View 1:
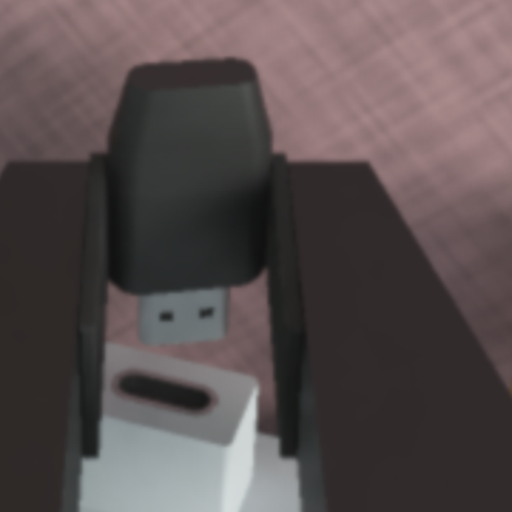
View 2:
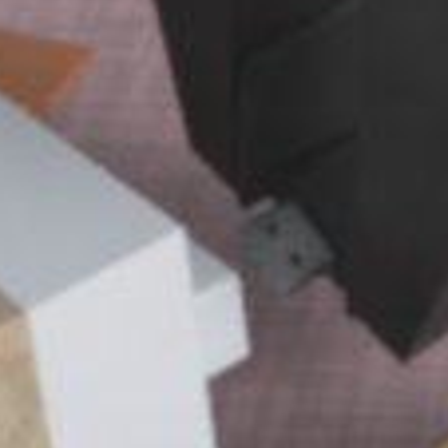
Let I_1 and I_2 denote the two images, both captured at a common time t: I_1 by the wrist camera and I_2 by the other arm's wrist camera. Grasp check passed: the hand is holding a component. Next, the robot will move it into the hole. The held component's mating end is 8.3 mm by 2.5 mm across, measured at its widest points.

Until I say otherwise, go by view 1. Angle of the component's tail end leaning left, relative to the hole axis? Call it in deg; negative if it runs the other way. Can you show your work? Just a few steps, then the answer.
Tip at (182, 335)
20 mm back along its center line: (190, 147)
If it were straight, that would be at (190, 147)
The difference has a component of 0.0 px right
At about 11.63 px/mm, that's 0.0 / 11.63 = 0.0 mm
Its tail end leans asin(0.0 / 20) = 0° that way
Answer: 0
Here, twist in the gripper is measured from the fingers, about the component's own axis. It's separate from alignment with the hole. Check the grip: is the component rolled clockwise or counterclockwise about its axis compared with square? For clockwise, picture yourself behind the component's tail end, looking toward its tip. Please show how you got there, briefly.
Across its tip, its midline runs from (138, 340) to (227, 331)
Square in the fingers, that would run from (137, 334) to (228, 336)
So it's rolled about 10° counterclockwise
Answer: Counterclockwise
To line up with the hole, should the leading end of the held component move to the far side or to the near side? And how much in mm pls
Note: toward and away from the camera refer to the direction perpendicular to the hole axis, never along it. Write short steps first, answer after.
View 1: tip at (182, 335), hole at (164, 392)
View 2: tip at (252, 266), hole at (192, 279)
Let g be the gap along the axis, d the offset away from view 1's camera, and s the offset to the right in view 1
s ≈ 1.5 mm
In view 1 it looks 4.9 mm out along the axis: 0.76 g + 0.65 d = 4.9
In view 2 it looks 5.3 mm out along the axis: 0.91 g - 0.35 d + 0.22 s = 5.3
Solving: g = 5.8 mm, d = 0.8 mm
Answer: Near side, 0.8 mm
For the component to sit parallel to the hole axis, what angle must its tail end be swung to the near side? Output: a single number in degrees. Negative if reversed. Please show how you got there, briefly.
If it were straight, the component would be seen about 51° from end-on
It's seen about 51° from end-on
Its tail end leans 51 - 51 = 0°
Answer: 0
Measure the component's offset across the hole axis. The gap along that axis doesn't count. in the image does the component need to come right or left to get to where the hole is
left
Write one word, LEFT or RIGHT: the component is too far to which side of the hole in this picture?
RIGHT
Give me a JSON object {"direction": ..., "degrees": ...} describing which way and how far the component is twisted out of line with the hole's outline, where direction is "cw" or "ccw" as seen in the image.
{"direction": "ccw", "degrees": 28}
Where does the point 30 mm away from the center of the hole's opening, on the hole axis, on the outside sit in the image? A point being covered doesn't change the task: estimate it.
(173, 109)
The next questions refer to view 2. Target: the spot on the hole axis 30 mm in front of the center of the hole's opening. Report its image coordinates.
(444, 140)
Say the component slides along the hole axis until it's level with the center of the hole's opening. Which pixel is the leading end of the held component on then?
(201, 295)
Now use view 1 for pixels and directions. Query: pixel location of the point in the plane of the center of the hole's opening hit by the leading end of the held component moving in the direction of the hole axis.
(180, 387)
